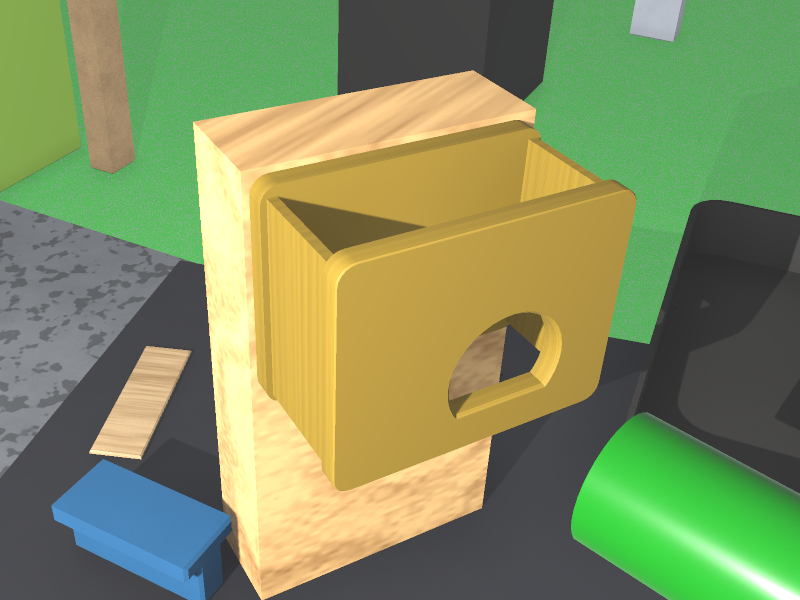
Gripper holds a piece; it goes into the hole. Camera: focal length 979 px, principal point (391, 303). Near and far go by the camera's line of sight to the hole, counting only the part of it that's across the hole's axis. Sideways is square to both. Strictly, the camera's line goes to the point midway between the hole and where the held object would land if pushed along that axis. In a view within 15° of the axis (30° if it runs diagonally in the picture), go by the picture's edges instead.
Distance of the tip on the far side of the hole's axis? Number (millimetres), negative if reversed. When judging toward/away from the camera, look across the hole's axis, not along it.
1.3

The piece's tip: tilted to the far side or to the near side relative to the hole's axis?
near side

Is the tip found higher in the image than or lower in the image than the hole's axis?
lower

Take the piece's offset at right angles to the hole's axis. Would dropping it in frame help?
No

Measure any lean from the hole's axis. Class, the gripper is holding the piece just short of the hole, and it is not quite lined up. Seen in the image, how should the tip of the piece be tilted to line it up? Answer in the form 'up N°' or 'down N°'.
up 13°

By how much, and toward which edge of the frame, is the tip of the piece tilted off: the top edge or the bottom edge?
13° toward the bottom edge
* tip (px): (614, 477)
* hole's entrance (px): (506, 371)
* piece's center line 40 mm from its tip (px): (765, 566)
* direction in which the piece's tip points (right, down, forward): [-0.73, -0.40, 0.55]
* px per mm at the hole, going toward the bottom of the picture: 3.6
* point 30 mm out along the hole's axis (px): (574, 435)
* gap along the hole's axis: 45.5 mm
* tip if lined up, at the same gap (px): (614, 473)
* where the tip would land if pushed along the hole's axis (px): (506, 374)
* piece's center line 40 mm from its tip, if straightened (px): (734, 593)
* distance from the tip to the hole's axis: 1.5 mm
